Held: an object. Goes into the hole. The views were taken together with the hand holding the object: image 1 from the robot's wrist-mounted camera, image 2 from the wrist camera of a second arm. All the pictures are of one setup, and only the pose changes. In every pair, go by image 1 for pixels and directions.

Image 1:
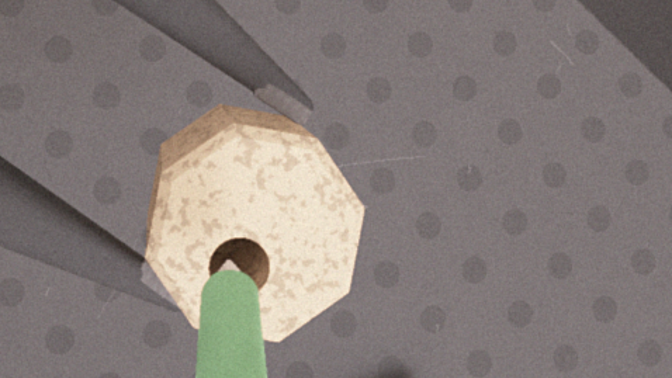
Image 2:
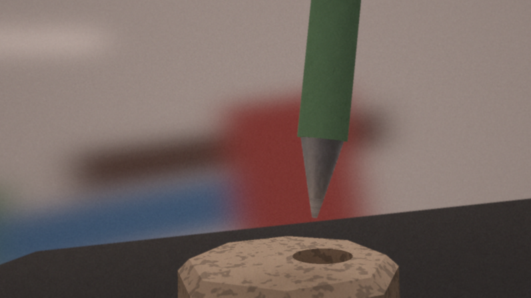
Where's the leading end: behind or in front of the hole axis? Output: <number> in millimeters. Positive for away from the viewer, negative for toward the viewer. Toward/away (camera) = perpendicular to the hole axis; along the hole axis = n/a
-4.8
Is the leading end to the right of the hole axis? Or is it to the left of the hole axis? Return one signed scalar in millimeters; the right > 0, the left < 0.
-1.7
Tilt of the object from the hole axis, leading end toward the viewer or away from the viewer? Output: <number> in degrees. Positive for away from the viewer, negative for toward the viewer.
-4
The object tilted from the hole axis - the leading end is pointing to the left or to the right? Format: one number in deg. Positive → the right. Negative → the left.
6

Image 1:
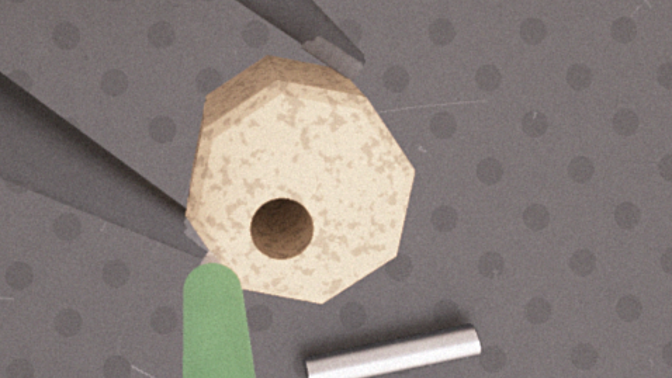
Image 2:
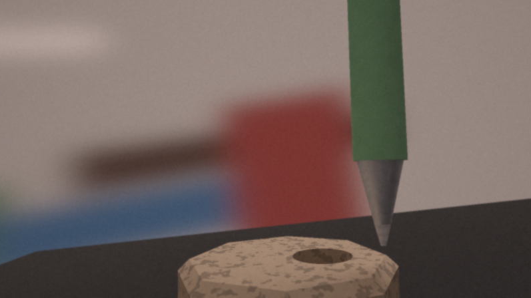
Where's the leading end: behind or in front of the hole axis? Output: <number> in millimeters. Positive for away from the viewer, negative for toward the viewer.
2.7
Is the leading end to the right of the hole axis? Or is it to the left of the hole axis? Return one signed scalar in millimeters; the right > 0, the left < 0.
-15.4
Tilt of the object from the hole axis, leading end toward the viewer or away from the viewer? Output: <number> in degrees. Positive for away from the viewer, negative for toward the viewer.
-3
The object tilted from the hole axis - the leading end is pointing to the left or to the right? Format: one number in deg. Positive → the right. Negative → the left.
-2

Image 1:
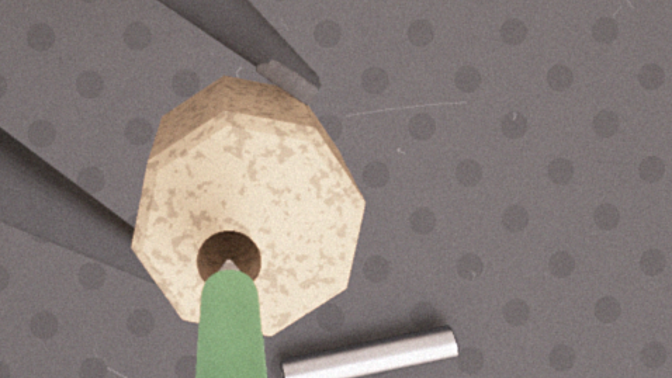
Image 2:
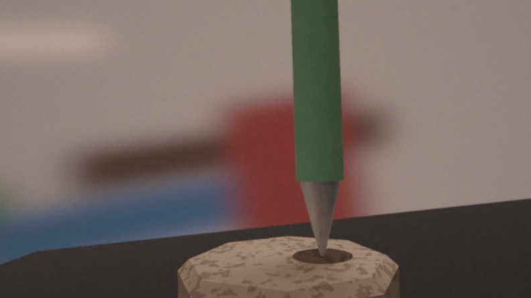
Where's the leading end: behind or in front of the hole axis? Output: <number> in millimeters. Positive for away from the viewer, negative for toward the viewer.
0.0
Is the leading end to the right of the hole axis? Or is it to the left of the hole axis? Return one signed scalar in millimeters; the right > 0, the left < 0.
0.0
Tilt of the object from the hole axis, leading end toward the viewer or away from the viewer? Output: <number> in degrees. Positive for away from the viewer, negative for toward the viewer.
0
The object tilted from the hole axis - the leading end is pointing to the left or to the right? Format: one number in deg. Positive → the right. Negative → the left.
0

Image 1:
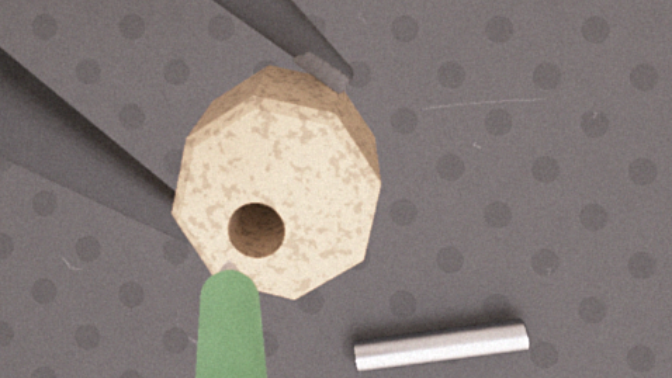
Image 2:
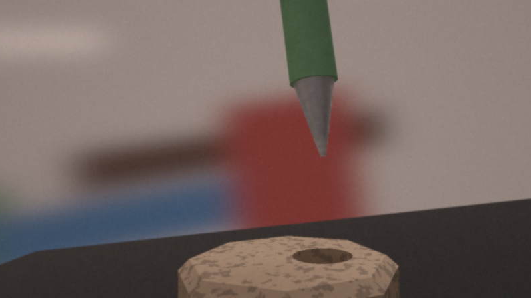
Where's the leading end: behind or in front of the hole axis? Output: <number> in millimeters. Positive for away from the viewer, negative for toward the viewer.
-0.4
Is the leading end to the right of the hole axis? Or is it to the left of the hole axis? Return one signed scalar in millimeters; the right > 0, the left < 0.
-3.6
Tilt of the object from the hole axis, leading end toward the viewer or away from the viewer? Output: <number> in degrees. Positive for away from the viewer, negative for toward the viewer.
3
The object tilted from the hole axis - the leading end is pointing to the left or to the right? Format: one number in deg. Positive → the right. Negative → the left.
-8

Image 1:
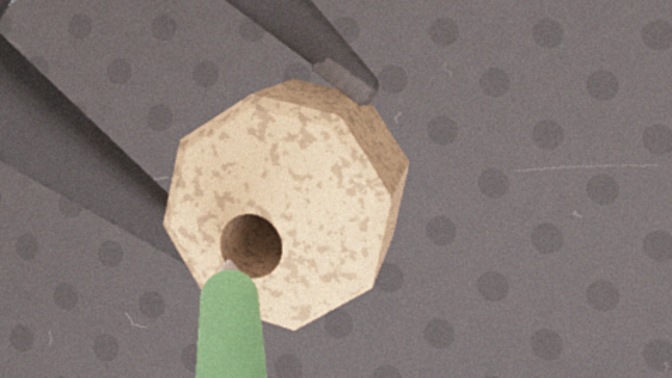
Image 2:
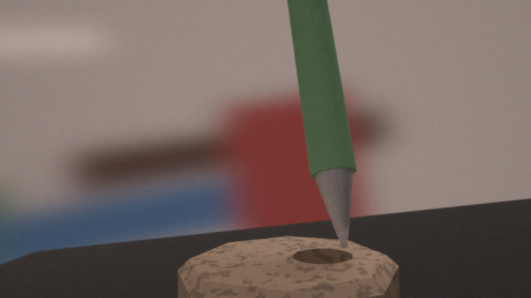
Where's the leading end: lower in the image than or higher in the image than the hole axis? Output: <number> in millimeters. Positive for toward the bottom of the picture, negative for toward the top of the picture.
3.1
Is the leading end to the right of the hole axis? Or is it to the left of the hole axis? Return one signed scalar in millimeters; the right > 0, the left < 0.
-4.1
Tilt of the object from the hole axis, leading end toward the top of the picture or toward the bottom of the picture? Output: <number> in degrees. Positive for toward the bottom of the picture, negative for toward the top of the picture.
-6
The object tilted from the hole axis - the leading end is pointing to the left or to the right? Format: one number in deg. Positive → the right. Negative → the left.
-17

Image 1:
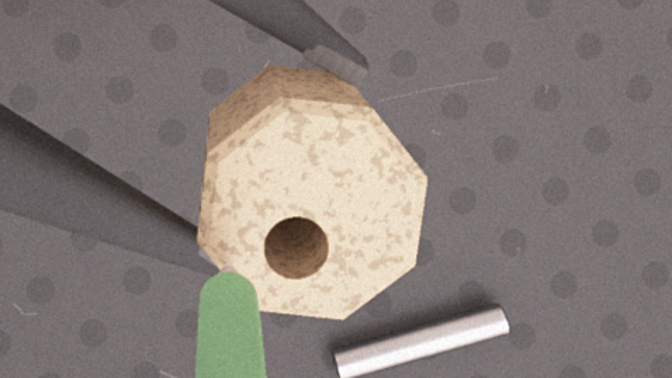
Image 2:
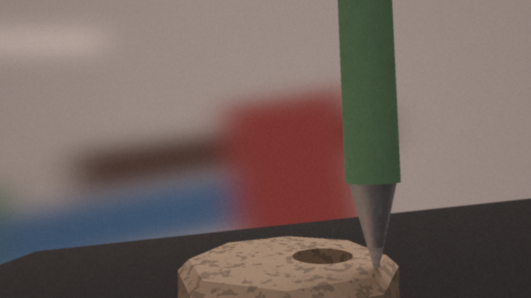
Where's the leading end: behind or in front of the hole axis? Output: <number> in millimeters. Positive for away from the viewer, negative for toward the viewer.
1.8
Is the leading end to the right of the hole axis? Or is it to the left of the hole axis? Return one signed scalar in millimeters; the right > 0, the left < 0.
-14.4
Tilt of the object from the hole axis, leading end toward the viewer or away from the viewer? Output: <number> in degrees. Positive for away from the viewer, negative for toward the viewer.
0
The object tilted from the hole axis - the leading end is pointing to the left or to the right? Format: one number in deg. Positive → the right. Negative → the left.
0
